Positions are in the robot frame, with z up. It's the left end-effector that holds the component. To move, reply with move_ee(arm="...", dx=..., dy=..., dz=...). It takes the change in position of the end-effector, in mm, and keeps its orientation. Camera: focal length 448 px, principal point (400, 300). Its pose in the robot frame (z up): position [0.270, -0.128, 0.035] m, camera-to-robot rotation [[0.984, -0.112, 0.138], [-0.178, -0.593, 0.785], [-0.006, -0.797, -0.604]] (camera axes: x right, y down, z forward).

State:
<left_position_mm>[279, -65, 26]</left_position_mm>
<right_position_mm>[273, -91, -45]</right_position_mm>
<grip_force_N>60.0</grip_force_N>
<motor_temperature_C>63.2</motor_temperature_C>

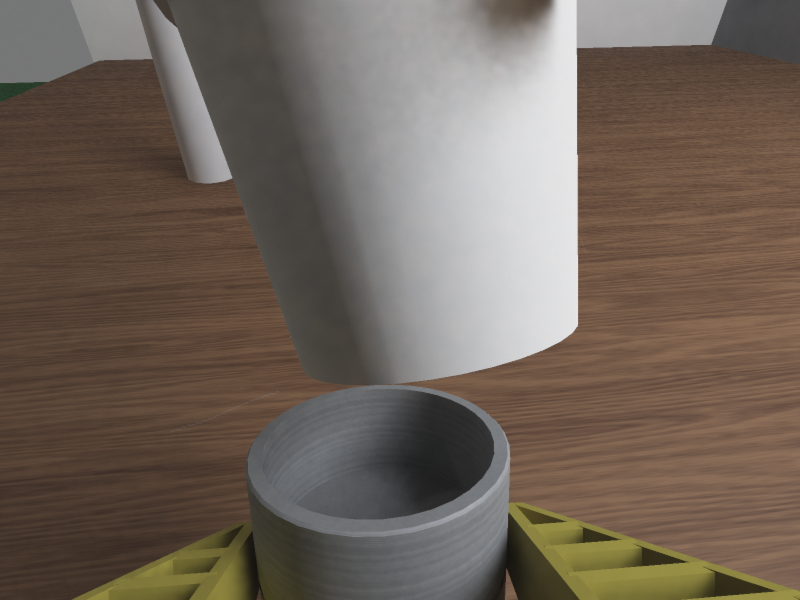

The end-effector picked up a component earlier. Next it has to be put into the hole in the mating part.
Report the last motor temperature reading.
63.2 C

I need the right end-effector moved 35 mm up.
move_ee(arm="right", dx=0, dy=0, dz=35)

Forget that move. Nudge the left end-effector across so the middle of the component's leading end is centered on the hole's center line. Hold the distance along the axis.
move_ee(arm="left", dx=-7, dy=11, dz=-4)
